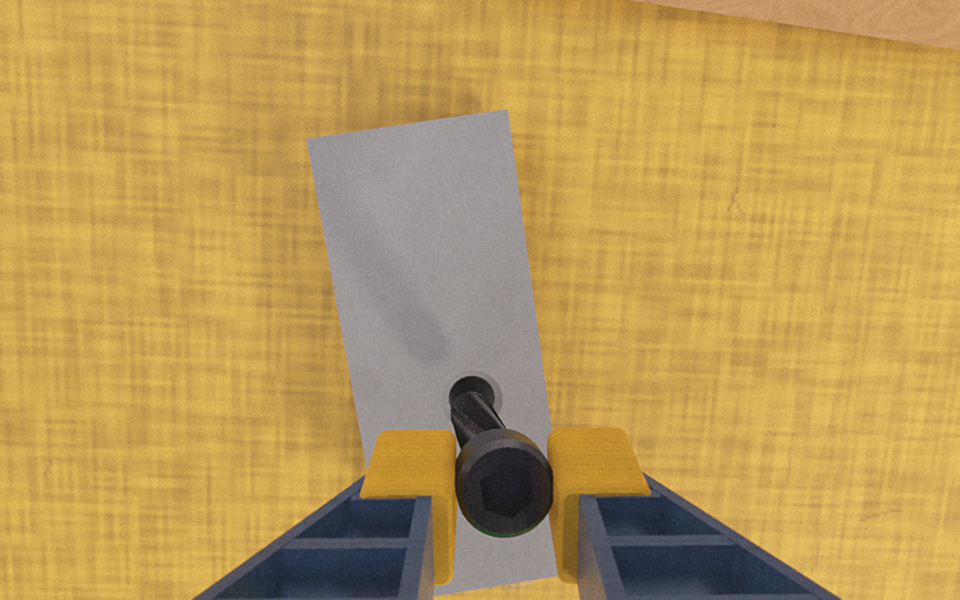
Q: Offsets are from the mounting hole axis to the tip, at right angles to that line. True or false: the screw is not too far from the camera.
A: True

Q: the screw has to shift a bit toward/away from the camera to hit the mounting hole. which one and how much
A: away, 0.9 mm

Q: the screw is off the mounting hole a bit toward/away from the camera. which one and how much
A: toward, 0.9 mm

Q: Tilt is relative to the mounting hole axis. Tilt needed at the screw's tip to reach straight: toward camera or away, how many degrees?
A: Toward, 6°

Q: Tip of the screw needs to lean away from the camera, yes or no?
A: No

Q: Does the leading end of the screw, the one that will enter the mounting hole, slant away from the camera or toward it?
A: away

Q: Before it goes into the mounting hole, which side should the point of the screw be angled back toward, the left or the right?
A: It should be angled back toward the right.

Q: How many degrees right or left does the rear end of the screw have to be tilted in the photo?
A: 4° left.
